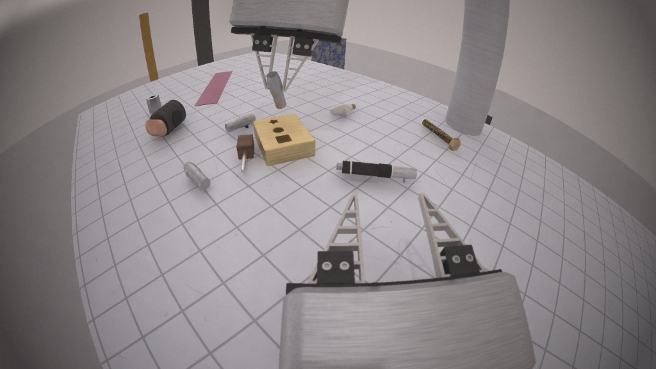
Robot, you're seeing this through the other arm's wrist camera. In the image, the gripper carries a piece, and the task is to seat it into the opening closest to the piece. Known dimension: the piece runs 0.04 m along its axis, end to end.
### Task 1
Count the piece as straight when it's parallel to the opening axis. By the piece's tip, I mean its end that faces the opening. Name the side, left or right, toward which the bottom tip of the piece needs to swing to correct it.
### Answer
left
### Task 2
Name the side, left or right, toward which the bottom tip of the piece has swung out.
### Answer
right
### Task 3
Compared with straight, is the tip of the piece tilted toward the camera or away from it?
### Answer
The tip is tilted 17° away from the camera.
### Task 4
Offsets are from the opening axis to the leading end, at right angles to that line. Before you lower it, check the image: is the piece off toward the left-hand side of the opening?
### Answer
No
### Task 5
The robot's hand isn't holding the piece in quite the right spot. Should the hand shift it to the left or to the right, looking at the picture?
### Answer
It should shift it to the left.
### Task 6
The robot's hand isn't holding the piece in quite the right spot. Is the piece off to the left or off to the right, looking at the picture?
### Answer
It's off to the right.
